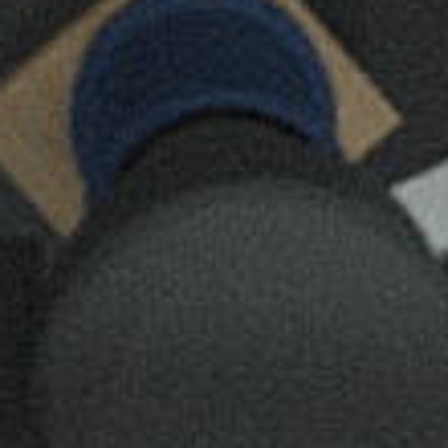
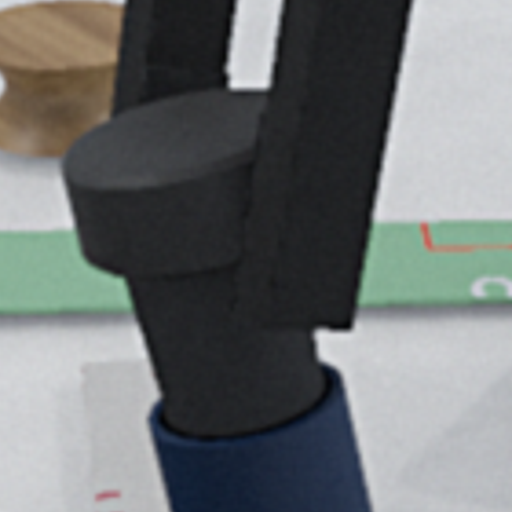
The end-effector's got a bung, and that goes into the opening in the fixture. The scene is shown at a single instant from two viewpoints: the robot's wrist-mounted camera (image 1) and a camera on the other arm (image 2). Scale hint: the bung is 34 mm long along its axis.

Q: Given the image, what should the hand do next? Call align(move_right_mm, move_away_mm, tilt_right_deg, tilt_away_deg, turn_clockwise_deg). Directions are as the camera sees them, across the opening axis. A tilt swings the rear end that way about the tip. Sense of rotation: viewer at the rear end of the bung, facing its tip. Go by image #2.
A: align(0.0, -0.1, 0, 0, 0)
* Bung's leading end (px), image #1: (226, 232)
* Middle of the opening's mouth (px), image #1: (224, 231)
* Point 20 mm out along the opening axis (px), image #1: (242, 325)
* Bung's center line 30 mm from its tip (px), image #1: (256, 387)
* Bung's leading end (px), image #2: (244, 398)
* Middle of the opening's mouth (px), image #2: (245, 399)
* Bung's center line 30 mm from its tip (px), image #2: (189, 162)
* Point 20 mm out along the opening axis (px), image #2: (208, 244)
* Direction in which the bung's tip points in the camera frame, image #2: [0.23, 0.92, 0.33]
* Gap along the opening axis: 0.2 mm
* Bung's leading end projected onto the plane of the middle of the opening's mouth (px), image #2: (244, 399)
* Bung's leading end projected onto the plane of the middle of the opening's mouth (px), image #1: (226, 232)
